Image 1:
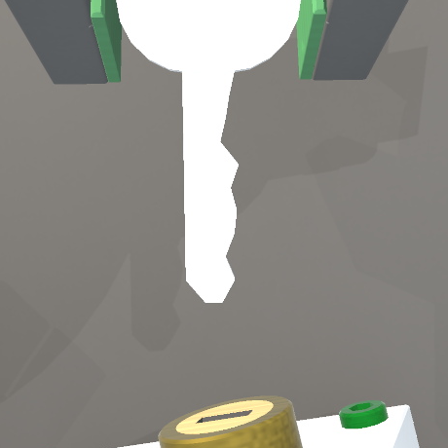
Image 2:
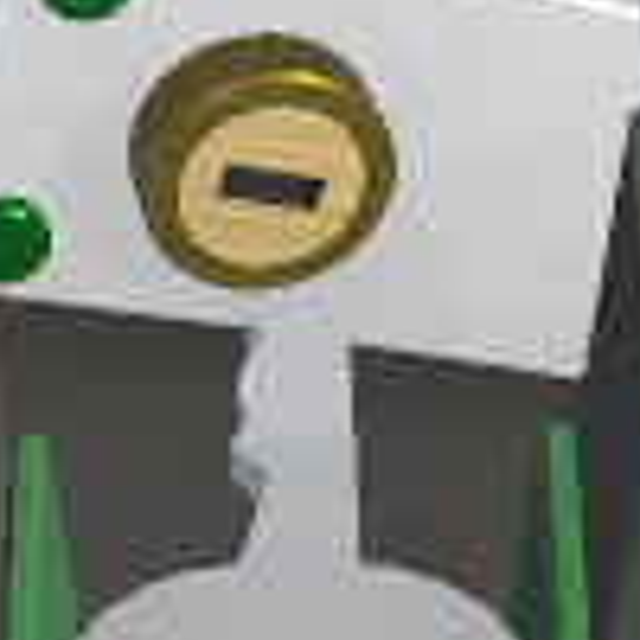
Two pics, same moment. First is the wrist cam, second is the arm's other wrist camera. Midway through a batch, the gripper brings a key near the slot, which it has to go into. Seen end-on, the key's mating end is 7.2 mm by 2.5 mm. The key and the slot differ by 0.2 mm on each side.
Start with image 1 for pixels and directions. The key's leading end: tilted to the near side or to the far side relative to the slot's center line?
Far side

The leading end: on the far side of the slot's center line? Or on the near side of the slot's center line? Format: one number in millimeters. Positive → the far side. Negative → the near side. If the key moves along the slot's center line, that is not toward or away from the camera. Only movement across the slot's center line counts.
-0.8

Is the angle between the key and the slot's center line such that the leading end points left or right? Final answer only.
Left

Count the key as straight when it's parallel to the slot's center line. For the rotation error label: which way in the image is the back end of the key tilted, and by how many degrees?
Right, 12°

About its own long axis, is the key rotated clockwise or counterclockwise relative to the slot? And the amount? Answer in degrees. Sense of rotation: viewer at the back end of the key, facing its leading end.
Counterclockwise, 19°

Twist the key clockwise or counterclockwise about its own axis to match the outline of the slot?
Clockwise
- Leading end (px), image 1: [213, 301]
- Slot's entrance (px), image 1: [224, 416]
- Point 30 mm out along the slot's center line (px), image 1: [173, 195]
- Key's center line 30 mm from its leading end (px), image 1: [210, 73]
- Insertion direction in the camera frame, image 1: [0.23, 0.97, -0.04]
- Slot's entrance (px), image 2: [271, 187]
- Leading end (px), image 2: [289, 303]
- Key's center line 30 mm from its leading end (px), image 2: [293, 587]
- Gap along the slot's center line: 15.2 mm
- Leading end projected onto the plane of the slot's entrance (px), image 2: [241, 183]
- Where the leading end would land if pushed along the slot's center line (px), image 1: [240, 414]
